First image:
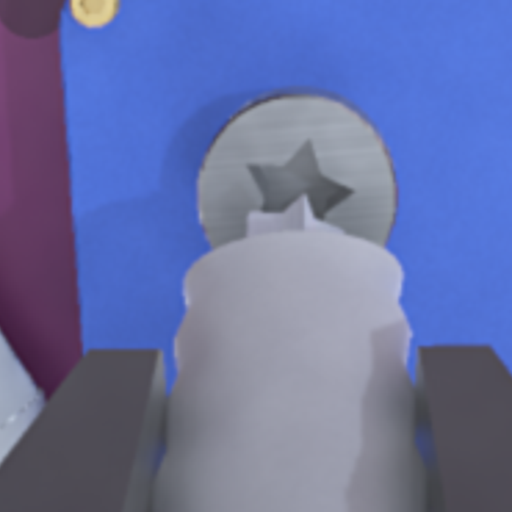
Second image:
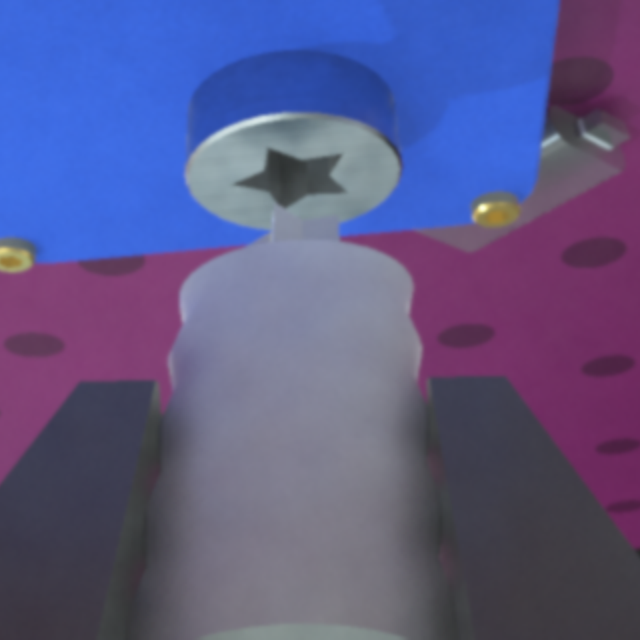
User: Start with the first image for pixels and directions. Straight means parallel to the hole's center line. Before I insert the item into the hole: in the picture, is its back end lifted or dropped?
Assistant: Dropped
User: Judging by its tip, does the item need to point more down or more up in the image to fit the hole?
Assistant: down
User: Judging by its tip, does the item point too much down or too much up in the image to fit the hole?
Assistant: up
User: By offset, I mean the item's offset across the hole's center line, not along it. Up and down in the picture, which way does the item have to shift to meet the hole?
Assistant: Up
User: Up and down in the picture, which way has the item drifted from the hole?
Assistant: Down
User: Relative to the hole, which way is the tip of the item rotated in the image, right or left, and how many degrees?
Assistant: Left, 3 degrees
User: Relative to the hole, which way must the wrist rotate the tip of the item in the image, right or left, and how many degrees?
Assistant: Right, 3 degrees
